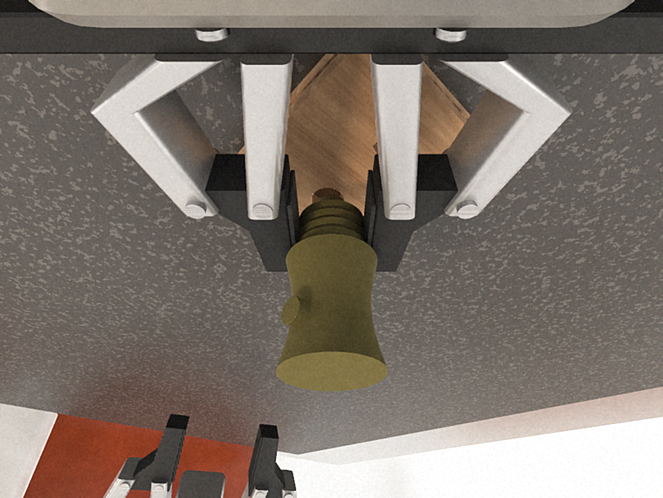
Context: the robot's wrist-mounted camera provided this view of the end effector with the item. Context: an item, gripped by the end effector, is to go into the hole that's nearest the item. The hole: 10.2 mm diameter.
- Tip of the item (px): (331, 204)
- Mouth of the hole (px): (327, 199)
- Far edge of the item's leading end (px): (331, 214)
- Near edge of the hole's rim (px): (327, 188)
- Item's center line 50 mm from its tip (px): (331, 364)
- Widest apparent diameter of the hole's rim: 32 px
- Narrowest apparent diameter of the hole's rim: 23 px
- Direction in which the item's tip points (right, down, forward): [0.00, -0.79, 0.61]
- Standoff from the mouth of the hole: 6 mm
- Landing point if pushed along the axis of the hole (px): (331, 192)
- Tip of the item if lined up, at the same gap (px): (327, 212)
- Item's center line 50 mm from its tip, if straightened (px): (329, 364)

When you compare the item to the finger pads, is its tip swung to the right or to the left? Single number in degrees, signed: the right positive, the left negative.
0

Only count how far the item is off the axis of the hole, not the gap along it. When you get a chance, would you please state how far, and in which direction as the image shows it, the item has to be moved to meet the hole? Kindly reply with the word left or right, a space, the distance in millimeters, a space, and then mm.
left 1 mm

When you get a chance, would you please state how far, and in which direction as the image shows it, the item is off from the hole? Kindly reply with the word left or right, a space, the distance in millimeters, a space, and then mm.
right 1 mm

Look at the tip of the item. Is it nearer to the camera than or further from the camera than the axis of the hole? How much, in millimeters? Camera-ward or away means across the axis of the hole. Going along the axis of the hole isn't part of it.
Nearer, 3 mm

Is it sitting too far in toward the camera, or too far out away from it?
Too far in toward the camera
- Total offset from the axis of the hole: 4 mm
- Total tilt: 1°
